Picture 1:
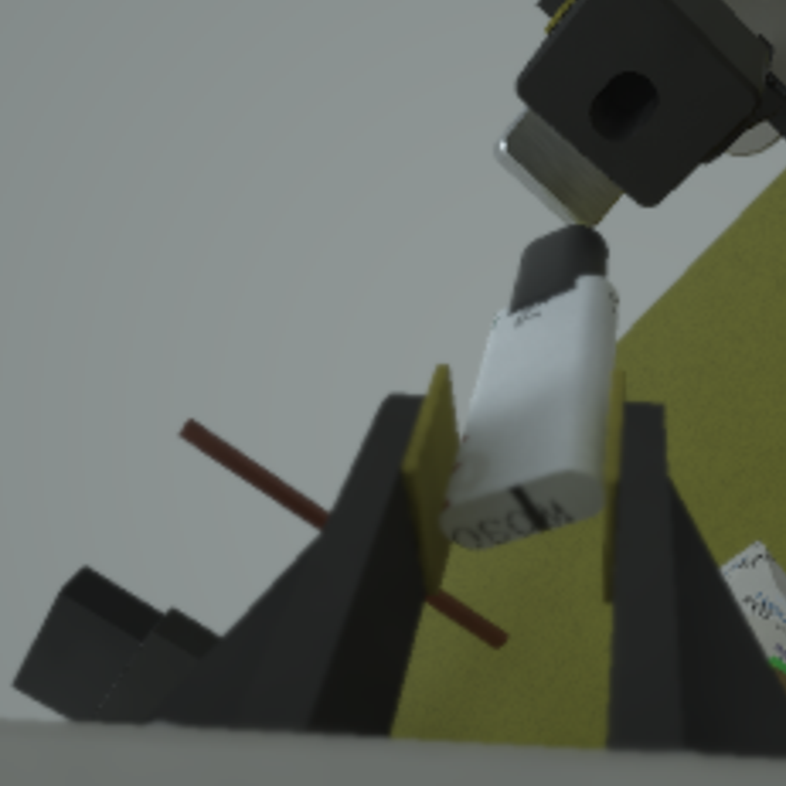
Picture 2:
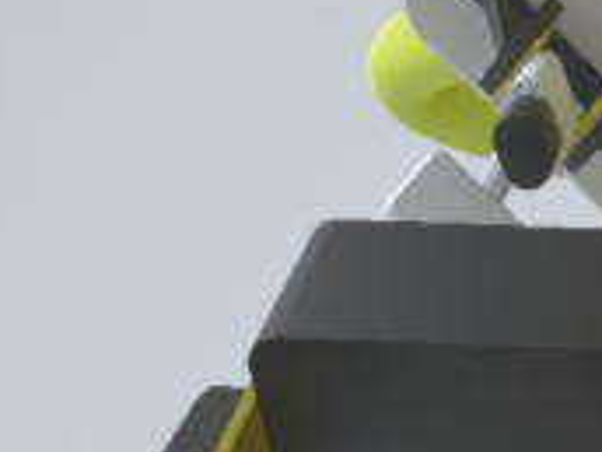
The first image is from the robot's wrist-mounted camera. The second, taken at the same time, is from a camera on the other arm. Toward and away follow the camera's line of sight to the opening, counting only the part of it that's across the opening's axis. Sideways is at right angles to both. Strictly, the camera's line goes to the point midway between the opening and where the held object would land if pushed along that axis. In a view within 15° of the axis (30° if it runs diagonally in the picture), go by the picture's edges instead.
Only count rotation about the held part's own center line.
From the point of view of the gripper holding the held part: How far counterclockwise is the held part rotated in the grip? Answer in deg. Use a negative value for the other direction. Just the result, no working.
26
